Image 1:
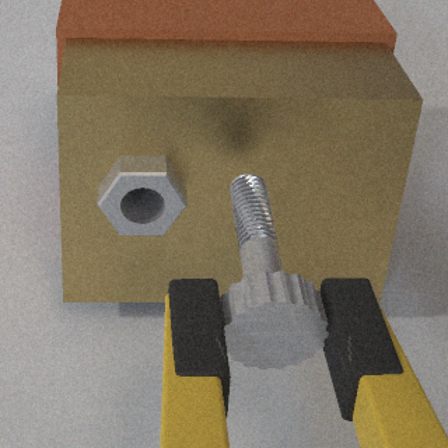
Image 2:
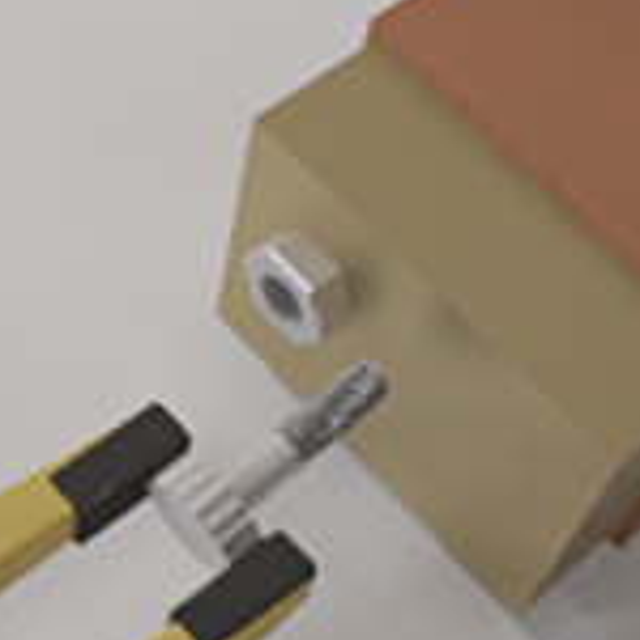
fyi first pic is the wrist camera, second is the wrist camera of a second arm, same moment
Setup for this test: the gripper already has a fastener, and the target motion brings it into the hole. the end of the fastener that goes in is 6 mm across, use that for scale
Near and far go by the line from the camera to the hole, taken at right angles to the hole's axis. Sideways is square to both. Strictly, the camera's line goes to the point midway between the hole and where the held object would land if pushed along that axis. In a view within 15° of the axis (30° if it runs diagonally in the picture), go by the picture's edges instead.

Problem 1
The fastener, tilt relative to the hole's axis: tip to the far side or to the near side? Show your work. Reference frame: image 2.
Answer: If it were straight, the fastener would be seen about 63° from end-on
It's seen about 69° from end-on
Its rear end leans 69 - 63 = 6° to the far side, so its tip points to the near side
Final answer: Near side
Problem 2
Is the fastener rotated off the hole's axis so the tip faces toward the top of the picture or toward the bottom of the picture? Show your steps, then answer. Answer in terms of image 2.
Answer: Tip at (375, 378)
20 mm back along its center line: (248, 482)
If it were straight, that would be at (249, 473)
The difference has a component of 7.2 px toward the bottom of the picture
At about 8.76 px/mm, that's 7.2 / 8.76 = 0.8 mm
Its rear end leans asin(0.8 / 20) = 2° that way, so its tip points toward the top of the picture
Final answer: Up
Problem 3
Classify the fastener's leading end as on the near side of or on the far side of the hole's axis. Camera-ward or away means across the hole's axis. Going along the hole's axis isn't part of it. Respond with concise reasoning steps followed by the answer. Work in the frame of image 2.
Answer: Image 2: tip at (375, 378), hole at (281, 300)
Image 1: tip at (247, 185), hole at (142, 206)
Let g be the gap along the axis, d the offset away from image 2's camera, and s the offset downward in image 2
s ≈ 14.3 mm
In image 2 it looks -3.6 mm out along the axis: 0.9 g + 0.44 d - 0.02 s = -3.6
In image 1 it looks -2.8 mm out along the axis: 0.61 g + 0.74 d + 0.28 s = -2.8
Solving: g = 1.4 mm, d = -10.3 mm
Final answer: Near side
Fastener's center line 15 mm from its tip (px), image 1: (260, 256)
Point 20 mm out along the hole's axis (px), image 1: (144, 292)
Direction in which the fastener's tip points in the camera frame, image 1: [-0.03, -0.55, 0.83]
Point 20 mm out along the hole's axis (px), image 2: (158, 387)
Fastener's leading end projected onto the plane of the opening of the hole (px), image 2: (383, 371)
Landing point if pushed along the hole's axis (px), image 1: (246, 180)
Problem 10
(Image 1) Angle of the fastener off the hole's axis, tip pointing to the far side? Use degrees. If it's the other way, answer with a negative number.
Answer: -7
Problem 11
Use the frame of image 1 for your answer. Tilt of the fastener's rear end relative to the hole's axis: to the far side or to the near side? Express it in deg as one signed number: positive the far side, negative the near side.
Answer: 7
